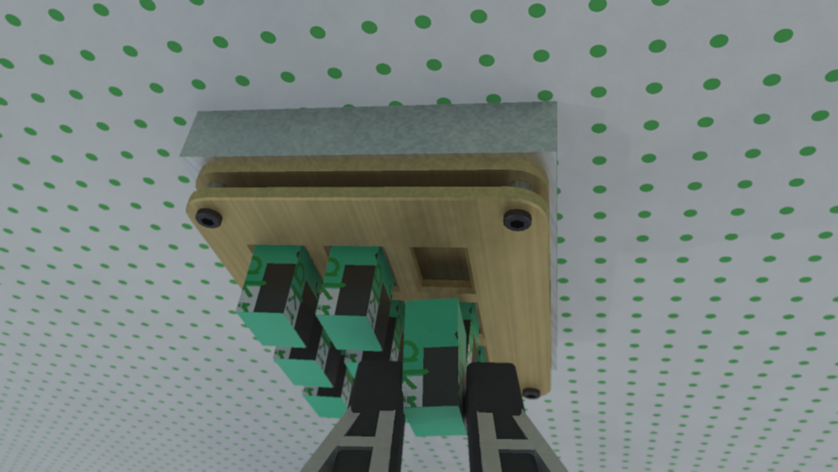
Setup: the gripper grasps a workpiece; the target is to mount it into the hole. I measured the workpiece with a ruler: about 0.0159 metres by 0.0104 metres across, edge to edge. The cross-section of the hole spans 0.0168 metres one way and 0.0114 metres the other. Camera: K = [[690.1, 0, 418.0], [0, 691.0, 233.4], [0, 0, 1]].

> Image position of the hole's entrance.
(440,271)
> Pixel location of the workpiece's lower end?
(436,317)
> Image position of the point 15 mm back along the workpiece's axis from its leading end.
(436,386)
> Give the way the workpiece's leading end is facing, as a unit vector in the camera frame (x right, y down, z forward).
[0.02, -0.82, 0.57]
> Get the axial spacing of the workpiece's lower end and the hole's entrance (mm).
9.8
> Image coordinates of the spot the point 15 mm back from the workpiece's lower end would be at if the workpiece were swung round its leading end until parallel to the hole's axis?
(428,386)
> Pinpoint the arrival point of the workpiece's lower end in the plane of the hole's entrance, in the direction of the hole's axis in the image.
(441,277)
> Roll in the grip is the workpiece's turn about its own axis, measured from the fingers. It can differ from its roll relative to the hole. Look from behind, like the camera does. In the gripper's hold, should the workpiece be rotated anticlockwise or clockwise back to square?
It should be rotated clockwise by 8 degrees.
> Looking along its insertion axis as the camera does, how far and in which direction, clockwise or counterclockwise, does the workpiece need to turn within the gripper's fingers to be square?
It needs to turn 8° clockwise in the fingers.
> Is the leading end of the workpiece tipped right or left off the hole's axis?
Left
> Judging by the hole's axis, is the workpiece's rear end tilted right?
Yes
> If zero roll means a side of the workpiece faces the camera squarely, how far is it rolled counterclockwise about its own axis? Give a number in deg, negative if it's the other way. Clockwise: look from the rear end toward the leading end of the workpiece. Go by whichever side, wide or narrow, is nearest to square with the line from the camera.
8
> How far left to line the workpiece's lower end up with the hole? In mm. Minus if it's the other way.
0.3
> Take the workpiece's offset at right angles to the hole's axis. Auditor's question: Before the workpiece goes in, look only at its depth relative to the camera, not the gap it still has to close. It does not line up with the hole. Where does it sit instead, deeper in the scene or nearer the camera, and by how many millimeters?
Deeper in the scene, 2.3 mm
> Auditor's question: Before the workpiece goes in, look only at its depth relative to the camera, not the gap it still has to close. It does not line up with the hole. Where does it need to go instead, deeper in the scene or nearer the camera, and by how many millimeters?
Nearer the camera, 2.3 mm
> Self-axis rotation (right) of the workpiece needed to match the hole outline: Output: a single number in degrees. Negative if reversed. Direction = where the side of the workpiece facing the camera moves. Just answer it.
0
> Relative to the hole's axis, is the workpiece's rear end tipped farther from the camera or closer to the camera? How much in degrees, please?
1° closer
